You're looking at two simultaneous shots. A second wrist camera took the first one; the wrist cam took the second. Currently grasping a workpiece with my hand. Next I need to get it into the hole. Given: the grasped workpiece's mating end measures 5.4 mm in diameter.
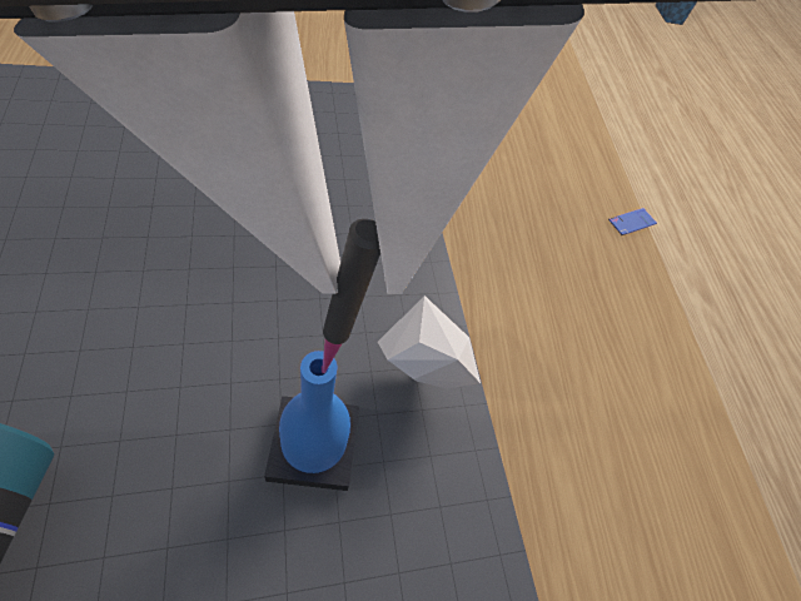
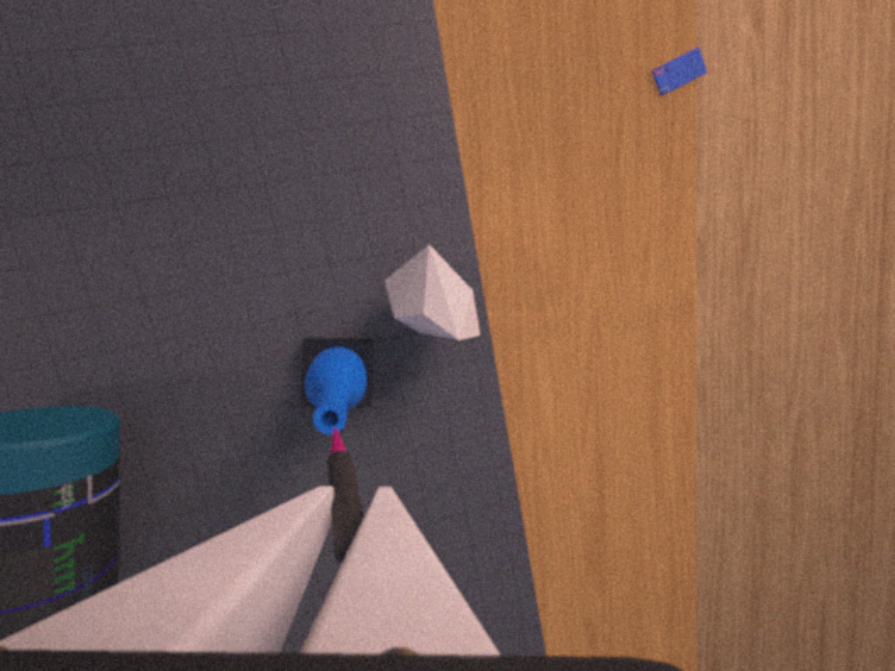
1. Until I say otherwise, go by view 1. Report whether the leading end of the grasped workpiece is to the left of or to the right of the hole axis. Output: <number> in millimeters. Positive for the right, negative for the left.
1.6
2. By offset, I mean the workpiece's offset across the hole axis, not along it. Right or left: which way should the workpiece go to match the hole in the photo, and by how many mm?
Left, 1.6 mm
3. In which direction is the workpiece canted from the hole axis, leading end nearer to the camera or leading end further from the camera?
Further
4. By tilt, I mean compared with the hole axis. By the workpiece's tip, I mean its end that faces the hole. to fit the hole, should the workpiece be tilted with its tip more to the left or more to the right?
right
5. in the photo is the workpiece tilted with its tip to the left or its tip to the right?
left
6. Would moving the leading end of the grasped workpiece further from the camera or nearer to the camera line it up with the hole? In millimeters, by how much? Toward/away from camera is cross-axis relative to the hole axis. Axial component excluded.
Further, 2.9 mm
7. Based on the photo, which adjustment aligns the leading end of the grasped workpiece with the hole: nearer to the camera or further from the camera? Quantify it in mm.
Further, 2.9 mm
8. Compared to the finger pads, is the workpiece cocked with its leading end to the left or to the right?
Left
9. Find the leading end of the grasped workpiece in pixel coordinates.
[323, 371]
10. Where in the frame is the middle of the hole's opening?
[318, 367]
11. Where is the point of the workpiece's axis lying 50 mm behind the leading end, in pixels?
[351, 285]
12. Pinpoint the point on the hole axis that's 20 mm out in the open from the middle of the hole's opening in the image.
[320, 336]
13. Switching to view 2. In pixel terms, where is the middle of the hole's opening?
[330, 418]
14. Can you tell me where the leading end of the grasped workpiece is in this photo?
[335, 429]
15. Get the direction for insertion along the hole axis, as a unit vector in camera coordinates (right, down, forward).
[-0.21, -0.11, 0.97]
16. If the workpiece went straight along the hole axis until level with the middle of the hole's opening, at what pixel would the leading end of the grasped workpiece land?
[335, 426]
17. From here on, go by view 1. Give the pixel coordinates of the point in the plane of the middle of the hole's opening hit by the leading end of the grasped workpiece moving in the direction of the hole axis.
[323, 376]
